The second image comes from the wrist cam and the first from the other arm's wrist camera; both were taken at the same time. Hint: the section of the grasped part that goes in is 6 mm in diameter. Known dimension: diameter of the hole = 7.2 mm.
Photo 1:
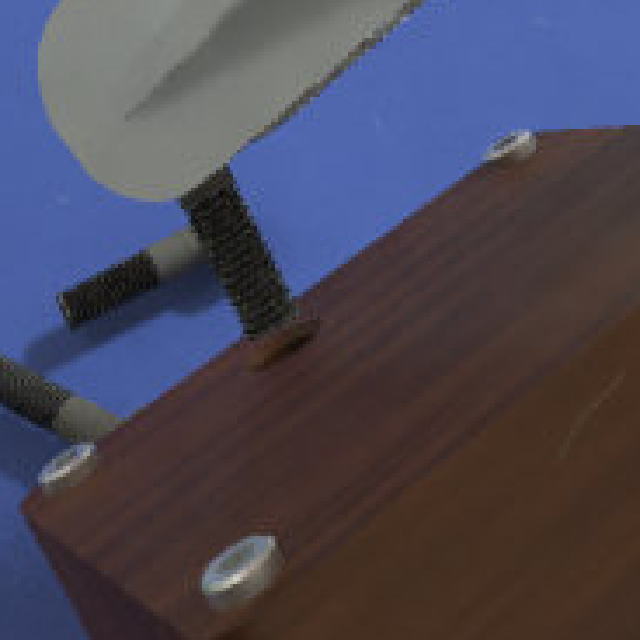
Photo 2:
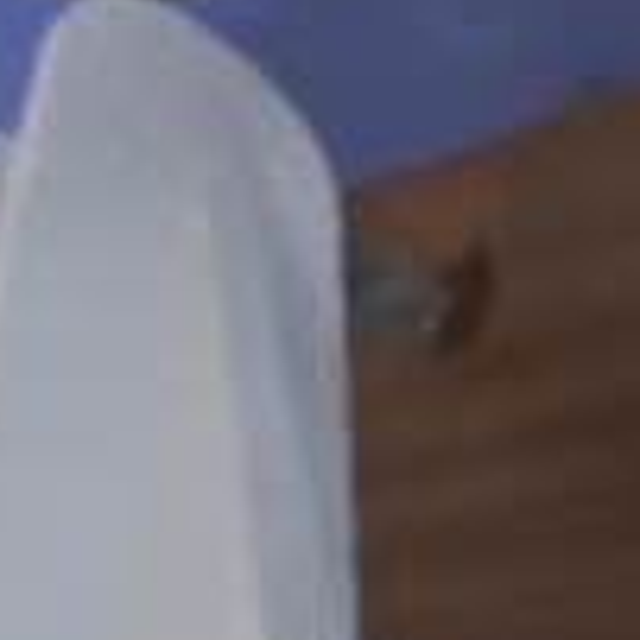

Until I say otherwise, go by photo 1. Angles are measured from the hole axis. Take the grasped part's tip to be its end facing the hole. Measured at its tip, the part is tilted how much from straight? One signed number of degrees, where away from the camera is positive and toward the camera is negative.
-3°
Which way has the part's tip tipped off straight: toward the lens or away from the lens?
Toward the lens, by 3°.
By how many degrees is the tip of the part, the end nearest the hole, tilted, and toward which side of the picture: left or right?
2° to the left
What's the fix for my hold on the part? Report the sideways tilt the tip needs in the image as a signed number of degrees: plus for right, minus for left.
2°
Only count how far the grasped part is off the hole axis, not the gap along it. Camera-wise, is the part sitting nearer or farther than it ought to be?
nearer
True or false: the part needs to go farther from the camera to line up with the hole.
True
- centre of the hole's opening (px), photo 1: [282, 346]
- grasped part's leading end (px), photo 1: [274, 325]
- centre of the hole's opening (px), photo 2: [452, 296]
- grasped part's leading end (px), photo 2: [418, 310]
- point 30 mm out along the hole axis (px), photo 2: [96, 144]
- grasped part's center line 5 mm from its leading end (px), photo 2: [365, 283]
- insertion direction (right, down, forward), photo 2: [0.78, 0.42, 0.46]
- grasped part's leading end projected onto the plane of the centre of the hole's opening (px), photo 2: [447, 322]
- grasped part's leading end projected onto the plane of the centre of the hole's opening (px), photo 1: [287, 349]
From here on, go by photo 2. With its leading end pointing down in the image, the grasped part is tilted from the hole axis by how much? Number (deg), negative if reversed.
3
